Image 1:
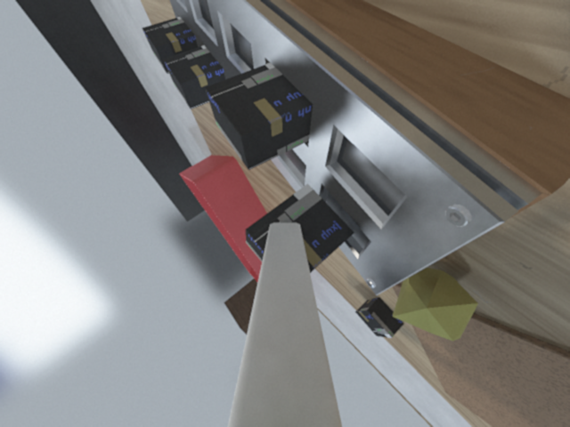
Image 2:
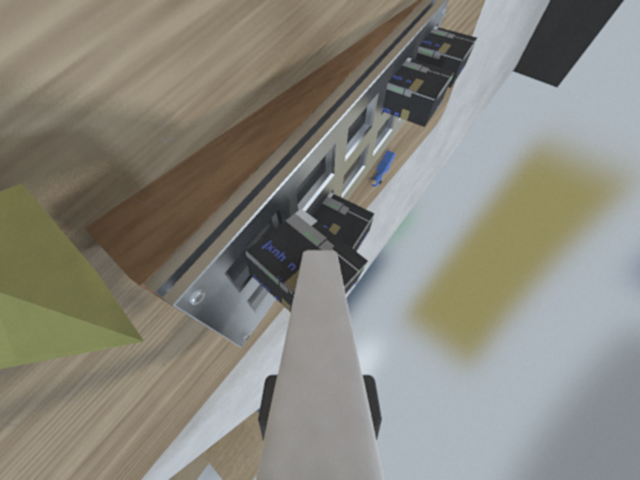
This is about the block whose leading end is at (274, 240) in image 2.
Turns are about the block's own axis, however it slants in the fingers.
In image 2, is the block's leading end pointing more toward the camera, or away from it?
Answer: away
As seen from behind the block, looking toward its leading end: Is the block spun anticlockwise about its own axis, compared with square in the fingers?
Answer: no
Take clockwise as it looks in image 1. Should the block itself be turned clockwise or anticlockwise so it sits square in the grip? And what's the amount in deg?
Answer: 10 degrees anticlockwise
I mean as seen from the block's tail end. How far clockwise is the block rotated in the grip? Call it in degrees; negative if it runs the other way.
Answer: 10
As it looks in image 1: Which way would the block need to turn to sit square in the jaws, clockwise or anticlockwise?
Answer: anticlockwise
